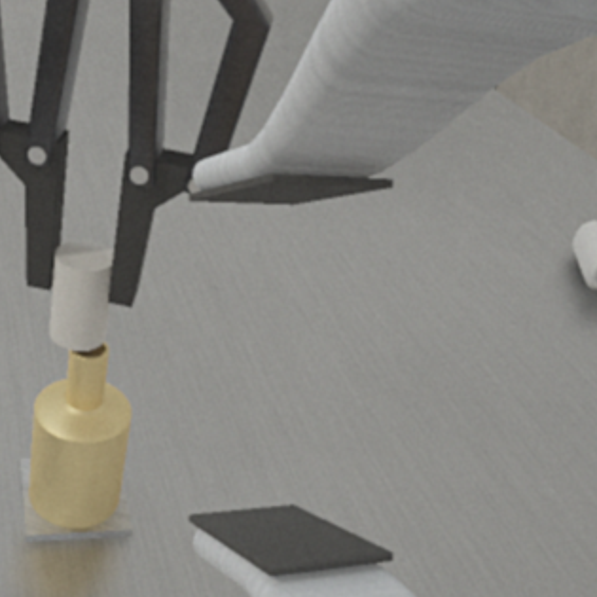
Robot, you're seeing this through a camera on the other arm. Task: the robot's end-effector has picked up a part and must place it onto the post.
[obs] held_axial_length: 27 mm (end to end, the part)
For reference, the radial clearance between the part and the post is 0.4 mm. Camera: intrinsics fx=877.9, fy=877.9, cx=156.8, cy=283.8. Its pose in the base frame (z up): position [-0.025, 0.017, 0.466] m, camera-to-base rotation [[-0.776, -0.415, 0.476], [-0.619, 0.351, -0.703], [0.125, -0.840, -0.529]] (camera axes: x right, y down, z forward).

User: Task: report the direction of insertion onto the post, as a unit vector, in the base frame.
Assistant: [0.00, 0.00, -1.00]

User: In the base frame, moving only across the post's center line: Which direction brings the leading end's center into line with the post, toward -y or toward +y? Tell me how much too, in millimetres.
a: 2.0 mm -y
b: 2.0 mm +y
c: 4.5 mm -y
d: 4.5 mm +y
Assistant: a

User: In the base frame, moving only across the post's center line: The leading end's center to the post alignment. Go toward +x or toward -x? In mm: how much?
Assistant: 3.3 mm -x

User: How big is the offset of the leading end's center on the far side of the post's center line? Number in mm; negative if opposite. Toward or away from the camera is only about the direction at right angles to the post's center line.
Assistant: 0.5

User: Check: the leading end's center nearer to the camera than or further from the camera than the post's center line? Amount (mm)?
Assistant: 0.5 mm further

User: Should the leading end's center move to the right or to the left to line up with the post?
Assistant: right

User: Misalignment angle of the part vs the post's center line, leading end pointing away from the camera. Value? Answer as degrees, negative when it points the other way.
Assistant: 0

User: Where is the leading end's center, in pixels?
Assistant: (78, 334)

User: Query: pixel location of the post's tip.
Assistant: (89, 347)

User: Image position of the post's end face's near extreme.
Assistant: (88, 359)

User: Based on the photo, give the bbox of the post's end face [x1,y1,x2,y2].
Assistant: [69, 336, 109, 359]

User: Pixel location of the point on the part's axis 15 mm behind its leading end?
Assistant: (82, 291)

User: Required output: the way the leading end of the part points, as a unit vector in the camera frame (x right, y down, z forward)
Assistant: [-0.12, 0.84, 0.53]

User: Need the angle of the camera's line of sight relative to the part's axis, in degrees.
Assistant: 54

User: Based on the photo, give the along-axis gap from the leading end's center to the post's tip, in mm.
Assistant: 4.0

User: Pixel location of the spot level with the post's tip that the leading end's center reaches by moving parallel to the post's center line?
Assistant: (76, 345)

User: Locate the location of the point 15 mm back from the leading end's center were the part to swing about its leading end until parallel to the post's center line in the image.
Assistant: (82, 291)

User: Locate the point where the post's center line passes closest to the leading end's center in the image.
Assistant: (90, 336)

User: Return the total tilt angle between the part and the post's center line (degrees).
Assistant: 0
